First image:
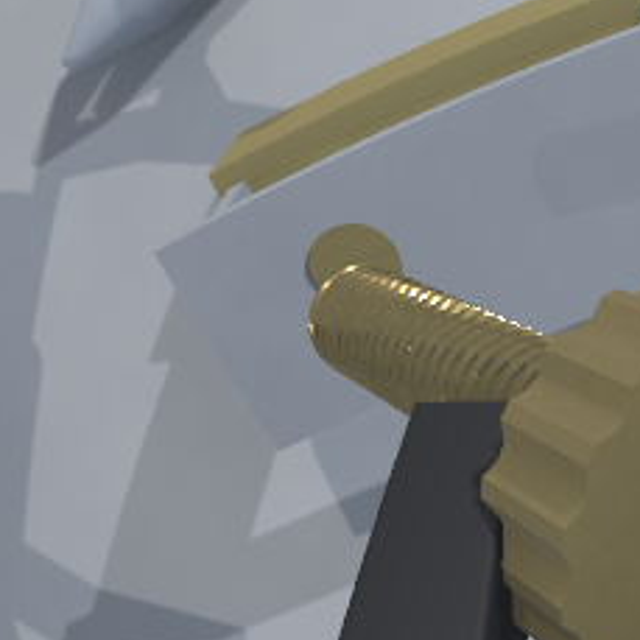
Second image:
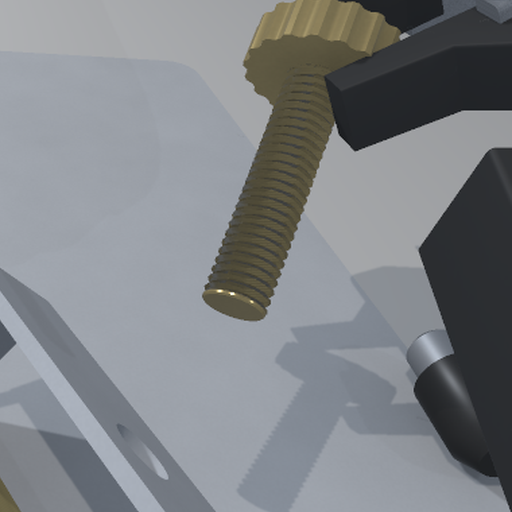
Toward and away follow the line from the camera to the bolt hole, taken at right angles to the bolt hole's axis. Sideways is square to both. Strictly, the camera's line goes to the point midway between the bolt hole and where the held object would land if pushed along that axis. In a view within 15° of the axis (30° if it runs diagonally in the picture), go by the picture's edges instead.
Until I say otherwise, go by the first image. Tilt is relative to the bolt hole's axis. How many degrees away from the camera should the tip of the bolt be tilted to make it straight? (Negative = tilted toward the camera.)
-18°
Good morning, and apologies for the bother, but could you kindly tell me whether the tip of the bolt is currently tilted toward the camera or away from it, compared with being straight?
Away
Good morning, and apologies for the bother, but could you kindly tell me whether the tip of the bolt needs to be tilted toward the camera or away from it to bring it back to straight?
Toward
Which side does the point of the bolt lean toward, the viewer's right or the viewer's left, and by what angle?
The viewer's left, 27°
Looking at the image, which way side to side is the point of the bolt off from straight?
Left
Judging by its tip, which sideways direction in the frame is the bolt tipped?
Left
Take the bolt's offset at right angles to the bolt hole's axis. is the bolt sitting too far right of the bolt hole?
yes
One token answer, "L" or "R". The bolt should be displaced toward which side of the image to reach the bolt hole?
L
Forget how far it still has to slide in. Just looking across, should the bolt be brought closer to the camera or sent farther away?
farther away
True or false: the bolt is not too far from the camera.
True
